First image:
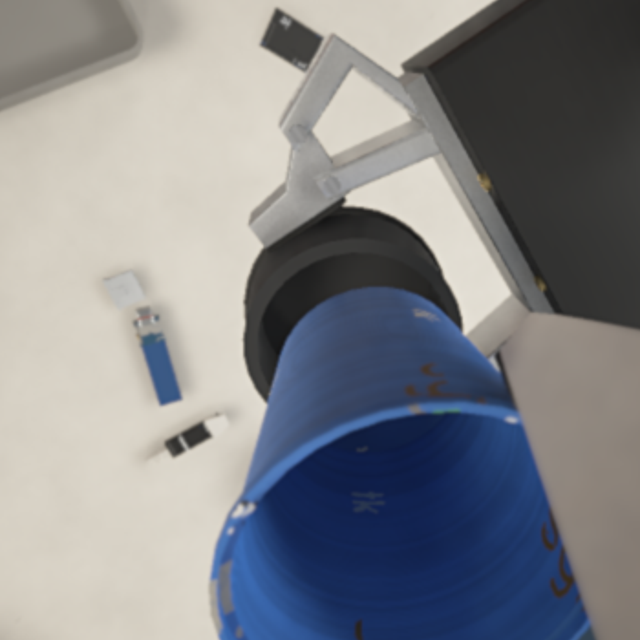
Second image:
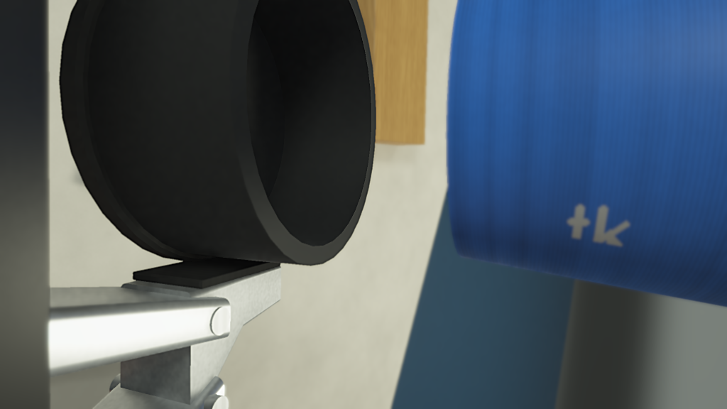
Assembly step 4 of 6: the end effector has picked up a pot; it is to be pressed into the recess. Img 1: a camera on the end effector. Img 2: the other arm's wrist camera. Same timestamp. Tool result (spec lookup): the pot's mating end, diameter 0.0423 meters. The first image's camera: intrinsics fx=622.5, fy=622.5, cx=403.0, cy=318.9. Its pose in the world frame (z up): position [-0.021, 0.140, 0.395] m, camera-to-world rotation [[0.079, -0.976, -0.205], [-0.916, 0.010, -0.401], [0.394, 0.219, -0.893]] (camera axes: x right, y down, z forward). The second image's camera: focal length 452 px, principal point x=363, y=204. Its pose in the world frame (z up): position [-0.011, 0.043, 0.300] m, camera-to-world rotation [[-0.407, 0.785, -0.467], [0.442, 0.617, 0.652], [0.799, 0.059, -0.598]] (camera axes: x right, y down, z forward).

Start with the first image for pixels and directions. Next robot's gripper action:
Move the pot 0.55 cm away from the camera. Then slide it straight in.
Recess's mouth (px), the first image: x=356, y=345
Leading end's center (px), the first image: x=373, y=374
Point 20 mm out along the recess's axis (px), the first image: x=364, y=381
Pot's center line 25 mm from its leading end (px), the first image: x=389, y=437
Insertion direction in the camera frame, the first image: [-0.16, -0.40, 0.90]
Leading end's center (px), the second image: x=469, y=125
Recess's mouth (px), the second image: x=326, y=109
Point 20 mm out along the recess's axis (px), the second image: x=430, y=105
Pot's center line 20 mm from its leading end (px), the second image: x=608, y=123
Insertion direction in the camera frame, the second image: [-0.94, -0.04, 0.34]
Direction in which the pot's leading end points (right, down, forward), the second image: [-0.94, -0.04, 0.34]
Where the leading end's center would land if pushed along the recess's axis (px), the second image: x=316, y=128
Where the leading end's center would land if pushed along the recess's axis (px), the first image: x=361, y=325
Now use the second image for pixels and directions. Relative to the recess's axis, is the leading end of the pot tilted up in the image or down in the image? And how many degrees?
0 deg
